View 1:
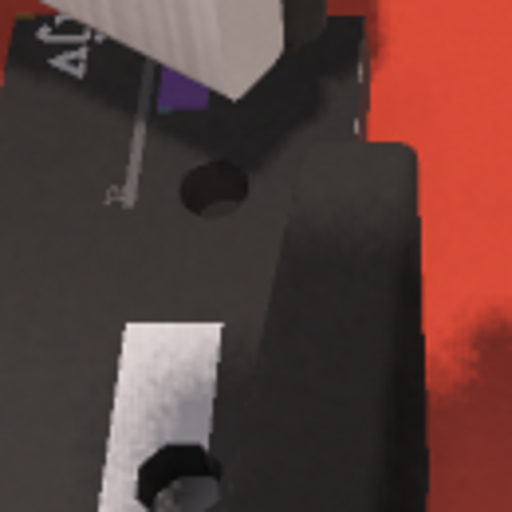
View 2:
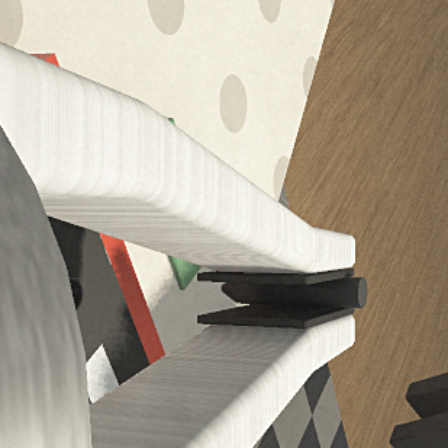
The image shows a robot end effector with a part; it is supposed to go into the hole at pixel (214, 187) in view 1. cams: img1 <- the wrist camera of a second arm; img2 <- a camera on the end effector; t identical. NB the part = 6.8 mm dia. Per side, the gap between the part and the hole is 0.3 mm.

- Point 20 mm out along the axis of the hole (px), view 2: [146, 301]
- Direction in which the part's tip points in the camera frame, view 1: [-0.03, 0.54, 0.84]
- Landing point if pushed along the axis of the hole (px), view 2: [107, 279]
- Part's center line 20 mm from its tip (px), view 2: [302, 290]
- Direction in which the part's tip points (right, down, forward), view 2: [-0.95, 0.00, 0.31]
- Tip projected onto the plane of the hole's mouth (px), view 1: [322, 226]

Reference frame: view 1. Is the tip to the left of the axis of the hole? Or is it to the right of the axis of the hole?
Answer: Right

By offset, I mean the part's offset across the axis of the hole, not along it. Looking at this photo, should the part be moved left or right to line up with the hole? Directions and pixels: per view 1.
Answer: It should be moved left.
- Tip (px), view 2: [222, 288]
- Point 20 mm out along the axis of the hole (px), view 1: [185, 79]

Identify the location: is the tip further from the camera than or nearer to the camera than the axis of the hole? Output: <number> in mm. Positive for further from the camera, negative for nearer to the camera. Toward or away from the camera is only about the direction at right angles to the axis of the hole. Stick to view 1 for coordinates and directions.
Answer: -8.0
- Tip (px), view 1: [292, 46]
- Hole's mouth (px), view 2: [72, 295]

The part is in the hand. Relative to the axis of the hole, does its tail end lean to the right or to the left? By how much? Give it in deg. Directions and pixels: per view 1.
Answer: 3 degrees right
